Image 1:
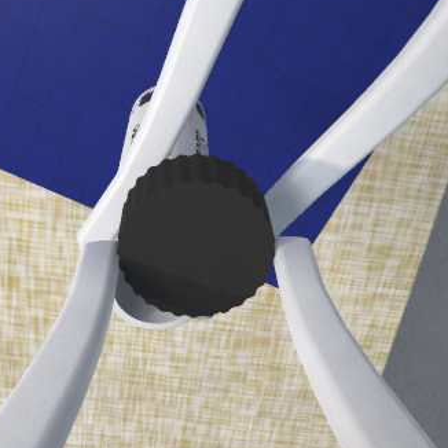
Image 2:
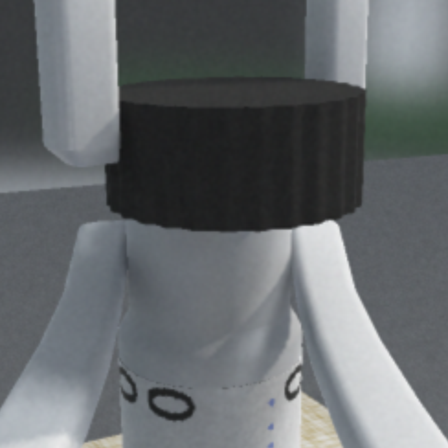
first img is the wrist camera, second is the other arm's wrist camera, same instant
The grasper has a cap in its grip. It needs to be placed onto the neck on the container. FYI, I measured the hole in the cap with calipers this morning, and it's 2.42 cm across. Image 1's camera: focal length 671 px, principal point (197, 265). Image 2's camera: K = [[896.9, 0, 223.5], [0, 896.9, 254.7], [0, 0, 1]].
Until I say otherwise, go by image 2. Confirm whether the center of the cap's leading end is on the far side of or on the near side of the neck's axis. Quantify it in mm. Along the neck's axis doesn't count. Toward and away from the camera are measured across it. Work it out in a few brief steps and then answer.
Image 2: leading end at (234, 198), neck at (208, 174)
Image 1: leading end at (195, 221), neck at (155, 288)
Let g be the gap along the axis, d the offset away from image 2's camera, and s the offset to the right in image 2
s ≈ 3.2 mm
In image 2 it looks -2.8 mm out along the axis: 0.98 g + 0.2 d = -2.8
In image 1 it looks -13.8 mm out along the axis: 0.55 g + 0.71 d - 0.44 s = -13.8
Solving: g = 0.8 mm, d = -18.1 mm
=> 18.1 mm to the near side
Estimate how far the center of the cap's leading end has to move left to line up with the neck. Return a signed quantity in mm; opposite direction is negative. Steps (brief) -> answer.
Leading end at (234, 198), neck at (208, 174)
Gap along the axis ≈ 0.9 mm
Pushed straight on, it lands at (234, 206)
Its miss has a component of 25.8 px right
Scale that way ≈ 8.0 px/mm
Offset = 25.8 / 8.0 = 3.2 mm
=> +3.2
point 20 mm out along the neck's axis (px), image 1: (151, 347)
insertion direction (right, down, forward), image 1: [-0.01, -0.52, 0.85]
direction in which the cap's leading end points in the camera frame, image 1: [-0.02, -0.52, 0.85]
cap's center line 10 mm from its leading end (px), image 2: (233, 111)
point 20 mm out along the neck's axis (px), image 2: (206, 20)
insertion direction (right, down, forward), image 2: [0.01, 0.96, 0.29]
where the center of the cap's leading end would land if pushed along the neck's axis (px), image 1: (195, 219)
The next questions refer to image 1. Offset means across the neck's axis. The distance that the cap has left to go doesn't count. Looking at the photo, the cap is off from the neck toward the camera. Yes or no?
Yes
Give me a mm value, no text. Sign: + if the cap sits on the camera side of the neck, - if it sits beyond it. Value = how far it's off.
16.8
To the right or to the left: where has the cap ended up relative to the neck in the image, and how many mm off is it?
To the right, 7.7 mm
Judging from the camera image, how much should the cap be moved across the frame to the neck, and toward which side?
7.7 mm toward the left
